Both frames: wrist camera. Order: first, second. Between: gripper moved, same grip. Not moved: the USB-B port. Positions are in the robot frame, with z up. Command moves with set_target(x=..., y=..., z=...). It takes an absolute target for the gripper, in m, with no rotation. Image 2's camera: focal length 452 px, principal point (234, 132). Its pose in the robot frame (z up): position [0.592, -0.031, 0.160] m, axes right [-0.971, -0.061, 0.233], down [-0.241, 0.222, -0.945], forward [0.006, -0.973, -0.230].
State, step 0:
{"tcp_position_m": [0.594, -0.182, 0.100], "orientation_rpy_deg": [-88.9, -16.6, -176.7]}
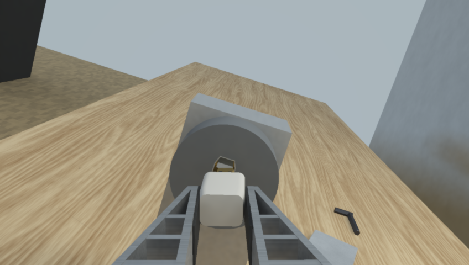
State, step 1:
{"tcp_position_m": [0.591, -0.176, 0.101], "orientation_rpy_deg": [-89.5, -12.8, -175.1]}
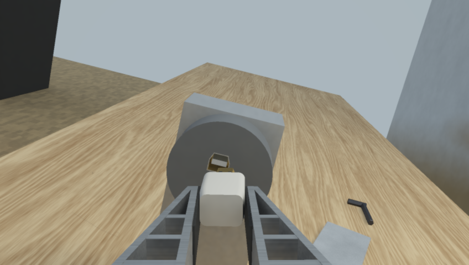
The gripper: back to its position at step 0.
set_target(x=0.594, y=-0.182, z=0.100)
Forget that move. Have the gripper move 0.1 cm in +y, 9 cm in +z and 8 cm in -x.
set_target(x=0.511, y=-0.175, z=0.191)
